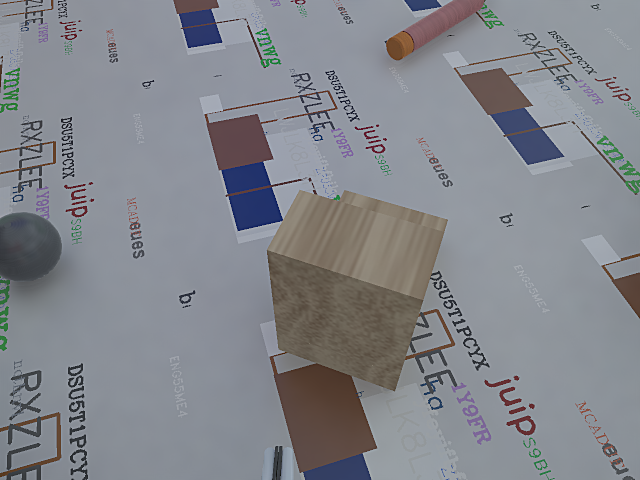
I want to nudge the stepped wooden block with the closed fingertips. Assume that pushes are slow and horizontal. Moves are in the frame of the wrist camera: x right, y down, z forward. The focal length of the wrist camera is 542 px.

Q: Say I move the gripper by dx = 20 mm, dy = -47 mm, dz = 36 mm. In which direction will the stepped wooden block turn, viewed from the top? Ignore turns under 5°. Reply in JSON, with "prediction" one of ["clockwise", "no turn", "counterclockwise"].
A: {"prediction": "no turn"}
